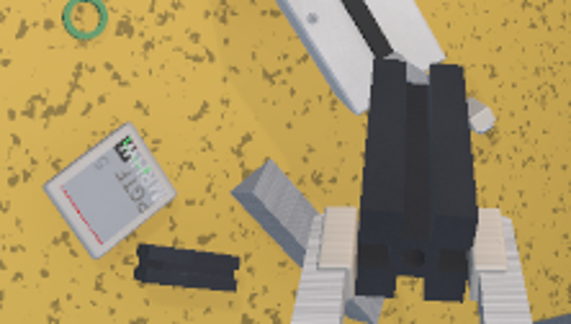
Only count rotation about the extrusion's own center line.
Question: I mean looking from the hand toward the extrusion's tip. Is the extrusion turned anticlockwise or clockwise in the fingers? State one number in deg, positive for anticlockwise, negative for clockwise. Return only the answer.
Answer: -5
